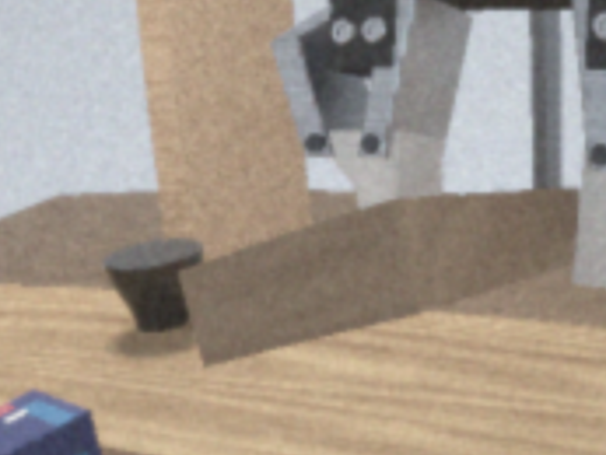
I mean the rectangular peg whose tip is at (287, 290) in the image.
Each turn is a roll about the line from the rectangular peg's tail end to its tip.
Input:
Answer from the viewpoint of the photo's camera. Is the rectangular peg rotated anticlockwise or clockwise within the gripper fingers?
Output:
Anticlockwise
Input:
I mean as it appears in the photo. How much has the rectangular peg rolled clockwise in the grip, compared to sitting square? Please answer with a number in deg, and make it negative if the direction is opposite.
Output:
-19
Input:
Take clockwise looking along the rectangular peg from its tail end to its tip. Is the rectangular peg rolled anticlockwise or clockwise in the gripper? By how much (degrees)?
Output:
Clockwise, 19 degrees
